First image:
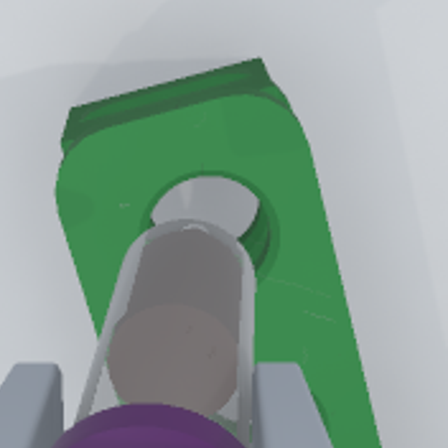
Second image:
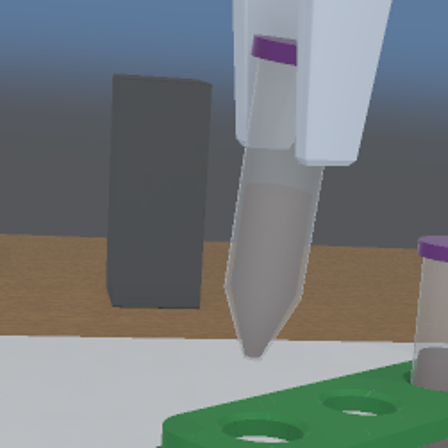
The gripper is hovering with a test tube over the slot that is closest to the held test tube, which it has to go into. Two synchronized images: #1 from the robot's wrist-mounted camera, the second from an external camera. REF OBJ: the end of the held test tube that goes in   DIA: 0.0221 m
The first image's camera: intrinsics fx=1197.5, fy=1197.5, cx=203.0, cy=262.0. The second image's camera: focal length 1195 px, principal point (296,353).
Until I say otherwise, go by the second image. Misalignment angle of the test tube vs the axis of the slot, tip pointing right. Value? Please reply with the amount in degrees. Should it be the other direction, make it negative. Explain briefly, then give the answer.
Tip at (252,357)
50 mm back along its center line: (279,187)
If it were straight, that would be at (263,184)
The difference has a component of 16.1 px right
At about 3.62 px/mm, that's 16.1 / 3.62 = 4.4 mm
Its rear end leans asin(4.4 / 50) = 5° that way, so its tip points left
Answer: -5
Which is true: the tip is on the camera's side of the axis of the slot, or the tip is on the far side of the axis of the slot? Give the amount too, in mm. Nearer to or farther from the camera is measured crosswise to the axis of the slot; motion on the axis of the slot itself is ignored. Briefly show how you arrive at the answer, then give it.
The second image: tip at (252,357), slot at (263,426)
The first image: tip at (194,238), slot at (209,238)
Let g be the gap along the axis, d the offset away from the second image's camera, and s the offset to the right in the second image
s ≈ -4.7 mm
In the second image it looks 19.5 mm out along the axis: 0.95 g + 0.31 d = 19.5
In the first image it looks -2.6 mm across the axis (right is positive): 0.77 d - 0.64 s = -2.6
Solving: g = 22.9 mm, d = -7.3 mm
Answer: 7.3 mm to the camera's side
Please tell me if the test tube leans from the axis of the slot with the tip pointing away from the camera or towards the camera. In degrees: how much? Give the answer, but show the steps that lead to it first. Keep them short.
If it were straight, the test tube would be seen about 75° from end-on
It's seen about 72° from end-on
Its rear end leans 75 - 72 = 3° towards the camera, so its tip points away from the camera
Answer: 3° away
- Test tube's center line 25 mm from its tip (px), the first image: (185,295)
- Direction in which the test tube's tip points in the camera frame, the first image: [0.05, -0.38, 0.92]
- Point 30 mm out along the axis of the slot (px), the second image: (270,329)
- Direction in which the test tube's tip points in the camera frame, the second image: [-0.16, 0.94, 0.30]
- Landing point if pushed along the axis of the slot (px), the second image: (247,433)
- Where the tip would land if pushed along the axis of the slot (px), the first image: (190,201)
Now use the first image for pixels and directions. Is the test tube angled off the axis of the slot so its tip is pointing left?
No
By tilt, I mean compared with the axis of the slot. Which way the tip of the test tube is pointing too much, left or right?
It points too much to the right.
